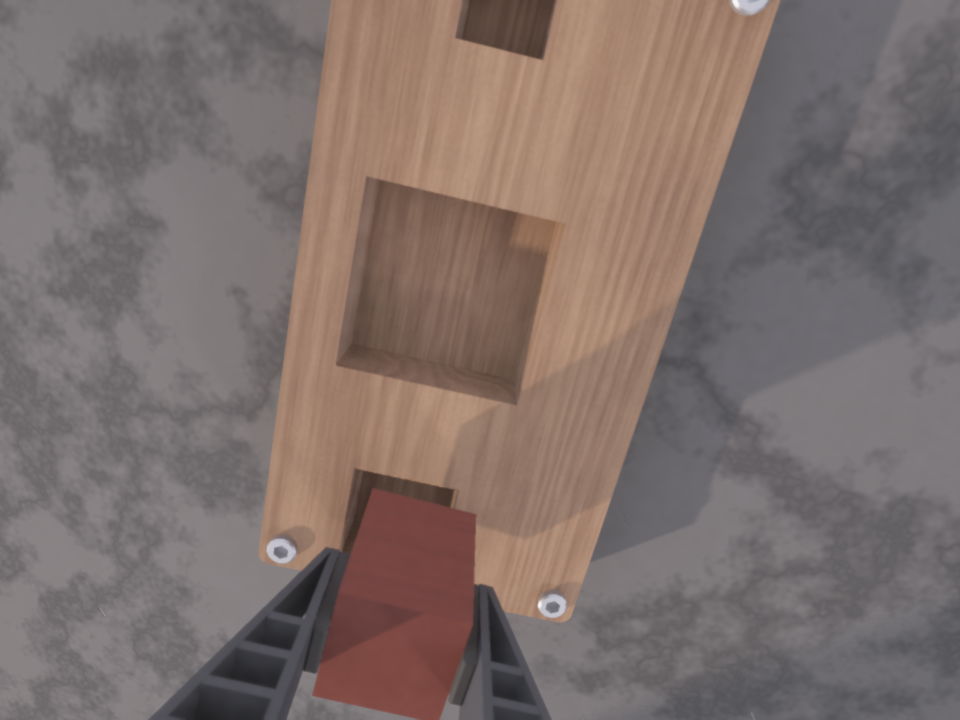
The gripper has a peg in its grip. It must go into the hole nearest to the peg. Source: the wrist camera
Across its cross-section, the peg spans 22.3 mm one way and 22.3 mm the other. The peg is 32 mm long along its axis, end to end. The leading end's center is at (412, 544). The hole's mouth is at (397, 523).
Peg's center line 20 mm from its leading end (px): (400, 609)
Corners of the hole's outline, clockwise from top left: (355, 469), (457, 491), (436, 574), (340, 554)
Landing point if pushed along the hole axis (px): (416, 525)
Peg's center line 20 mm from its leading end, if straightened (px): (398, 609)
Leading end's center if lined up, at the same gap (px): (392, 543)
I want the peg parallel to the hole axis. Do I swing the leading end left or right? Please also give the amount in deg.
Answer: 1° right
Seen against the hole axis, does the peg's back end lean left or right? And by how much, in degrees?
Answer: 1° right
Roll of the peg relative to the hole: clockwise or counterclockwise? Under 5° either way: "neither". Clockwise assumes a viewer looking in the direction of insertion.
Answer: neither
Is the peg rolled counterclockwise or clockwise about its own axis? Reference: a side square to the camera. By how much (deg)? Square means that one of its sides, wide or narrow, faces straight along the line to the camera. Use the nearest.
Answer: 5° clockwise
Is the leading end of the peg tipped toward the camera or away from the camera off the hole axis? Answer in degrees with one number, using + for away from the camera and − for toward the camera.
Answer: 0
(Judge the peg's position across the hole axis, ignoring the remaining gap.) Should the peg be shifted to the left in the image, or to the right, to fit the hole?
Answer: It should be shifted to the left.
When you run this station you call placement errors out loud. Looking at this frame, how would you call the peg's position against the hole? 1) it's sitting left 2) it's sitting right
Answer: 2
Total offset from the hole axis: 4.2 mm
